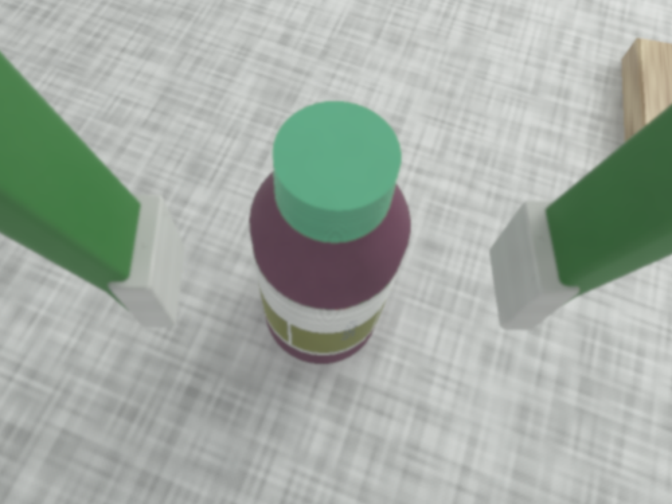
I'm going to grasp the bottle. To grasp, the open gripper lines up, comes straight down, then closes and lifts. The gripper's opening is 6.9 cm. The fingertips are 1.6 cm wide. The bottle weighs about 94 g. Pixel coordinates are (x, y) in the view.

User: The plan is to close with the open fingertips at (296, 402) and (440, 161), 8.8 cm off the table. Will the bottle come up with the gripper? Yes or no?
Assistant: No
